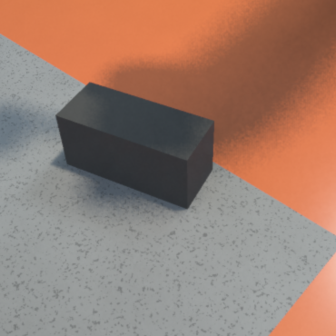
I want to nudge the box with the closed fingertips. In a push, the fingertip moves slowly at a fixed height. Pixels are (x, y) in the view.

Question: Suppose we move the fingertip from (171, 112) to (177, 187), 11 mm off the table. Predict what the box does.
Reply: It slides, and turns clockwise by about 35° (seen from above).

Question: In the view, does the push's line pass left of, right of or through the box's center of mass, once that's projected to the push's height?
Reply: Right of it

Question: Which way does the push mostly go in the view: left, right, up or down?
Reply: down
